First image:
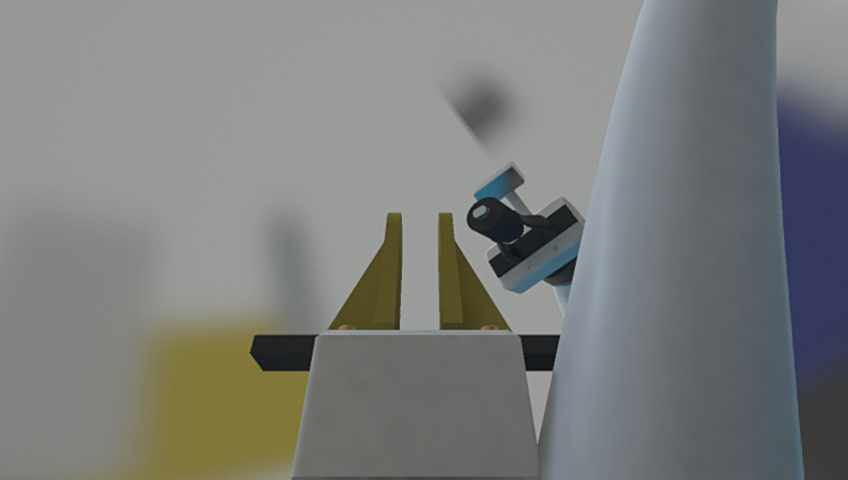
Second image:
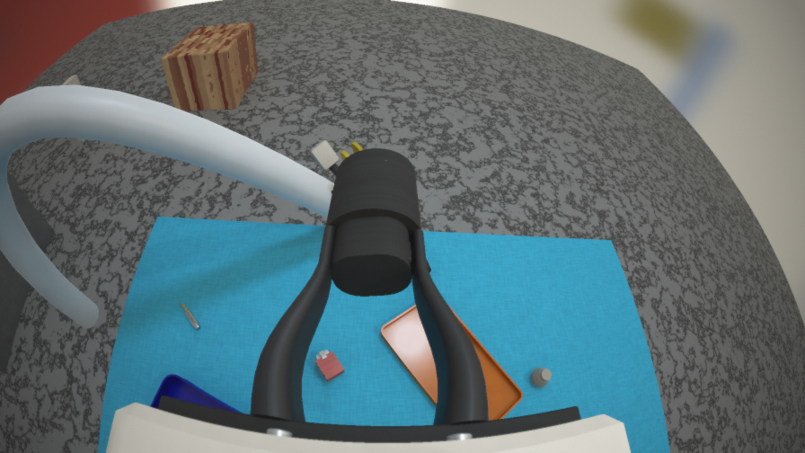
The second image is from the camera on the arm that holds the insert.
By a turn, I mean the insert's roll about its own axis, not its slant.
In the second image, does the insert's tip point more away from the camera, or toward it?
Away
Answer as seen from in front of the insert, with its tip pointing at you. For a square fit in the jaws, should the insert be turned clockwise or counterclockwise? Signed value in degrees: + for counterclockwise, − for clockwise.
9.5
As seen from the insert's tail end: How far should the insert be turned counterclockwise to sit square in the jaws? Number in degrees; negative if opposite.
-9.5
